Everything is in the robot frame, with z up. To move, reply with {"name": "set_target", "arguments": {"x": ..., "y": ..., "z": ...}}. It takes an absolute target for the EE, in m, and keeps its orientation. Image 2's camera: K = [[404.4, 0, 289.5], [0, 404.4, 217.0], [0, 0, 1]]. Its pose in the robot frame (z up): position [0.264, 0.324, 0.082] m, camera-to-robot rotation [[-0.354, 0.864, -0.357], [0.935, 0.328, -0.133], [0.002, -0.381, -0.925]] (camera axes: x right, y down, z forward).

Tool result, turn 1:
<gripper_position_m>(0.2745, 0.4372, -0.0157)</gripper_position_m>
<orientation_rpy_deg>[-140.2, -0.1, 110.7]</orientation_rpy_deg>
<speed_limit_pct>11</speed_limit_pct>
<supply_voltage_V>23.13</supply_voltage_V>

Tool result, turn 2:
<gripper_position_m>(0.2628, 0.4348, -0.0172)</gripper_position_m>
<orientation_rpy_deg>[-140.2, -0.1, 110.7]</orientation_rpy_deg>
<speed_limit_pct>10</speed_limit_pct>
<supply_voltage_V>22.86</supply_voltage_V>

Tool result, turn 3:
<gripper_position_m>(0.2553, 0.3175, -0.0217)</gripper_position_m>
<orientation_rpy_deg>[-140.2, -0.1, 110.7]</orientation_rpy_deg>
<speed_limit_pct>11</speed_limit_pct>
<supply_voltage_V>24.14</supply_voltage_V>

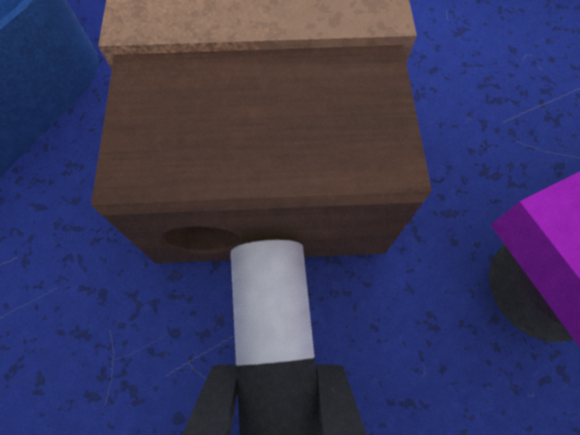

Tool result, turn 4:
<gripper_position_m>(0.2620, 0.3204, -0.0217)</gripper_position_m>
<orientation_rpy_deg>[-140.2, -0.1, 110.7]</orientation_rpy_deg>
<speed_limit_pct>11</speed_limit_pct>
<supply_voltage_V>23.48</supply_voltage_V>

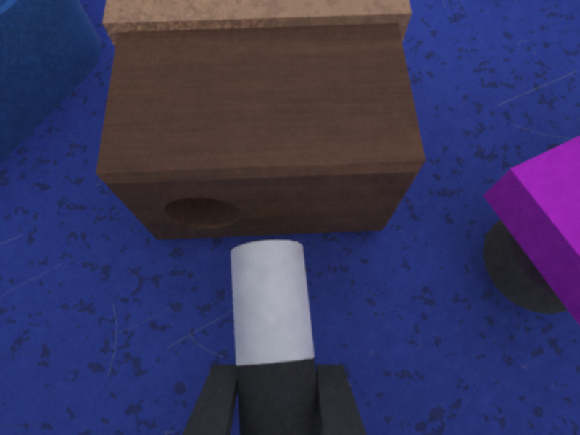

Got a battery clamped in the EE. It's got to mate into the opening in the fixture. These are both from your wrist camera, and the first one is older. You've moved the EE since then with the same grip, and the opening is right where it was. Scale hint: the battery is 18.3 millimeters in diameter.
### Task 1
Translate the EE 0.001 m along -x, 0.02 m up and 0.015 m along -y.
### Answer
{"name": "set_target", "arguments": {"x": 0.2610, "y": 0.3054, "z": -0.0017}}

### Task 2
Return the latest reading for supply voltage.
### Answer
23.48 V

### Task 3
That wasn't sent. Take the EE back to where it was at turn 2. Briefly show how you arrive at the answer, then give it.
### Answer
Now at (0.2620, 0.3204, -0.0217)
Move by (0.0008, 0.1144, 0.0045)
x: 0.2620 + 0.0008 = 0.2628
y: 0.3204 + 0.1144 = 0.4348
z: -0.0217 + 0.0045 = -0.0172
So: {"name": "set_target", "arguments": {"x": 0.2628, "y": 0.4348, "z": -0.0172}}
